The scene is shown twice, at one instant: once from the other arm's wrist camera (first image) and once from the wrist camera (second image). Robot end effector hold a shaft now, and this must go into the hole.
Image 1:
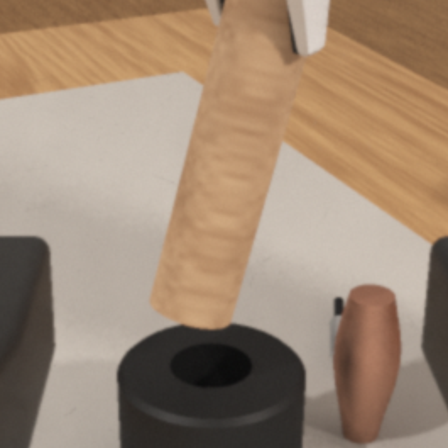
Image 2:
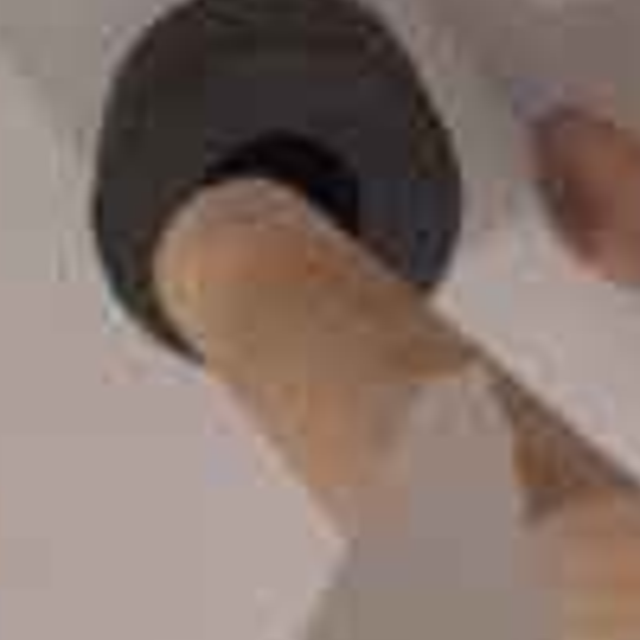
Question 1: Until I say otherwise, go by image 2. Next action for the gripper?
Tilt the shaft's rear end 16 deg left, pivoting on its tip. Shift the shaft 6 mm right and 1 mm to the far side. Then guide it straight in.
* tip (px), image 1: (190, 309)
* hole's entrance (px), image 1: (211, 364)
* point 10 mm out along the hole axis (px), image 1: (211, 336)
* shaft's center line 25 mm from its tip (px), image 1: (212, 229)
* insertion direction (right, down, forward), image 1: [0.00, 0.86, 0.50]
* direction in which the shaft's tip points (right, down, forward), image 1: [-0.24, 0.90, 0.36]
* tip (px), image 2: (241, 264)
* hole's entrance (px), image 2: (280, 210)
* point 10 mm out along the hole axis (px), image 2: (284, 234)
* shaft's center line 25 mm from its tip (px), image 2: (304, 329)
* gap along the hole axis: 20 mm
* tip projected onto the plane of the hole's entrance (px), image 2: (237, 211)
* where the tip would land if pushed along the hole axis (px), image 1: (190, 369)
